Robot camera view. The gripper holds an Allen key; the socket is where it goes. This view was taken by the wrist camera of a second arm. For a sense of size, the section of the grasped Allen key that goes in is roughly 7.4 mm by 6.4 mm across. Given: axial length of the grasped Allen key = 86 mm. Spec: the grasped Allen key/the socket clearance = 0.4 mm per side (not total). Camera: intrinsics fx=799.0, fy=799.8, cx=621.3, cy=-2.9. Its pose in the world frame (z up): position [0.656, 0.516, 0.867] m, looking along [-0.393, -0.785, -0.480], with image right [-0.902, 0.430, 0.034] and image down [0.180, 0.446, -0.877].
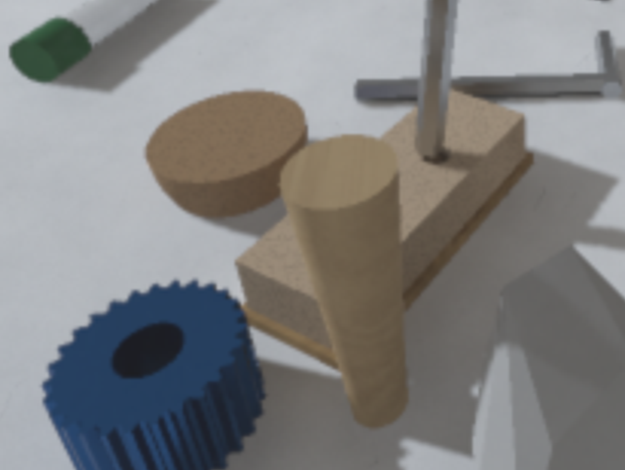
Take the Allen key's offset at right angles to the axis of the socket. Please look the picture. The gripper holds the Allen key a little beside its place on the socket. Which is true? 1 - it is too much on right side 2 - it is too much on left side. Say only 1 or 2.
2
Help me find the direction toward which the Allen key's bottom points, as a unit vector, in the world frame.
[0.14, -0.05, -0.99]
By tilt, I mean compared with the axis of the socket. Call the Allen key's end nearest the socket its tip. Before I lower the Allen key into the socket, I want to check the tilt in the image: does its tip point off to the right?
No
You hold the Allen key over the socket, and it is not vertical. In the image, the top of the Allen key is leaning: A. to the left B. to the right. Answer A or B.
B
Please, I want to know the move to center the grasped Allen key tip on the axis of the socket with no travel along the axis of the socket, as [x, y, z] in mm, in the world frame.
[-1.9, 0.2, 0.0]
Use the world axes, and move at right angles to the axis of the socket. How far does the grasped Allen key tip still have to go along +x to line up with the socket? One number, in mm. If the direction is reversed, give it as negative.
-1.9
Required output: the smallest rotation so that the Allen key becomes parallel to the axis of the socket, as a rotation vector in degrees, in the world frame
[3, 8, 0]
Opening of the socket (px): [436, 155]
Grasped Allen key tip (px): [428, 149]
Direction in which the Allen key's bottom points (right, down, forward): [-0.18, 0.87, 0.46]
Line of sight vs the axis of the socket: 51°
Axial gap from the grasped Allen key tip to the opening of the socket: 2.3 mm
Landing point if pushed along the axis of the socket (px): [429, 156]
